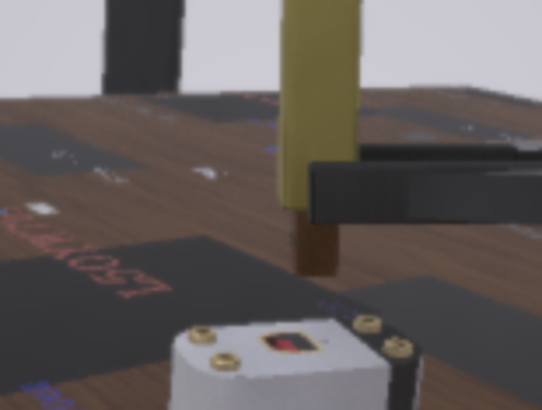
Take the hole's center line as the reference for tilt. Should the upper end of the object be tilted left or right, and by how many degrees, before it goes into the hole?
Right, 4 degrees
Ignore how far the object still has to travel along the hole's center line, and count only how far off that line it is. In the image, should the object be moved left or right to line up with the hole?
Left
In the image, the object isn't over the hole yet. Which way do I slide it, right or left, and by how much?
Left, 3.3 mm
